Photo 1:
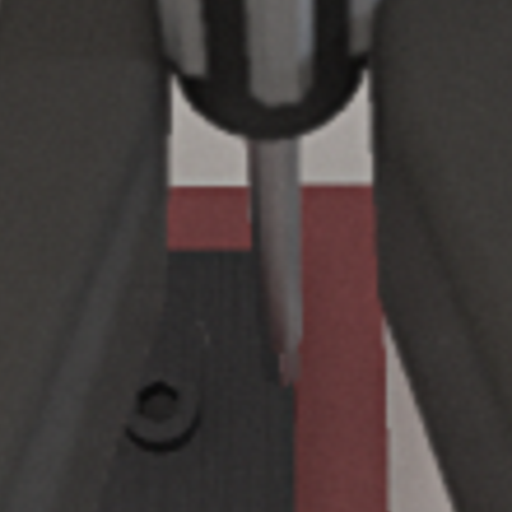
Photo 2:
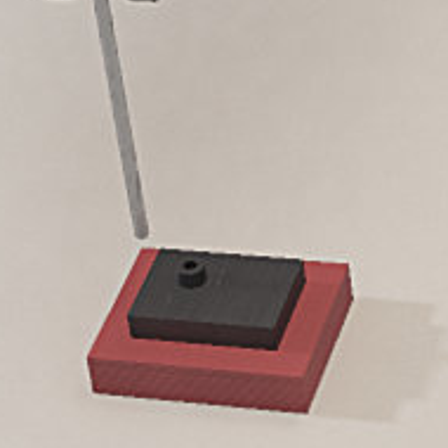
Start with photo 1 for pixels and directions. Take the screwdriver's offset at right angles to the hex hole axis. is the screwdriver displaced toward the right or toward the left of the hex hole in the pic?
toward the right

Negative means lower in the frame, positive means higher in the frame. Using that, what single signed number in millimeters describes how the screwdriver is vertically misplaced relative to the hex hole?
+0.7 mm

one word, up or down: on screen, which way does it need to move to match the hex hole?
down
